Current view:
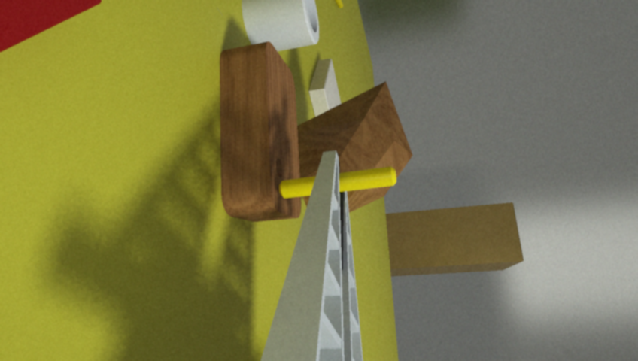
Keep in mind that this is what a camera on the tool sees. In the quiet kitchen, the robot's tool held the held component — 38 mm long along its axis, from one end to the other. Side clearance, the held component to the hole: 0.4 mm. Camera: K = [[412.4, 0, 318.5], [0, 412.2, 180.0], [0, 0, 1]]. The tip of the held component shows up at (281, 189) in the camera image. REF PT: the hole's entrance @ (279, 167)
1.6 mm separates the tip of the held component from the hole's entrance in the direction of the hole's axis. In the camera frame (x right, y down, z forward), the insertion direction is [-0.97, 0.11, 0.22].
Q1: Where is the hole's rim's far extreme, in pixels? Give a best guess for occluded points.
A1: (282, 167)
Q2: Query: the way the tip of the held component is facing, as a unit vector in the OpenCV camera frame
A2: [-0.96, 0.12, 0.24]
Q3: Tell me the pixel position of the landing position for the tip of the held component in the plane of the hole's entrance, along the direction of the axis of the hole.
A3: (276, 190)
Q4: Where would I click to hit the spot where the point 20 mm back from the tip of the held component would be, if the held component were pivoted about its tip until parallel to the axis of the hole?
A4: (339, 183)
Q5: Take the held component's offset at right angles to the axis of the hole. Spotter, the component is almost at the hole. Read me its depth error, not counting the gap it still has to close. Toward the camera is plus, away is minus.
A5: +5.6 mm
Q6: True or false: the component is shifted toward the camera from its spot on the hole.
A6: True
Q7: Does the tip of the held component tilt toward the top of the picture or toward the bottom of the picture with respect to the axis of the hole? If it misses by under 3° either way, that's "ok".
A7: ok
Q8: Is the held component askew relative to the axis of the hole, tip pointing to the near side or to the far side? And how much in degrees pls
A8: Far side, 1°
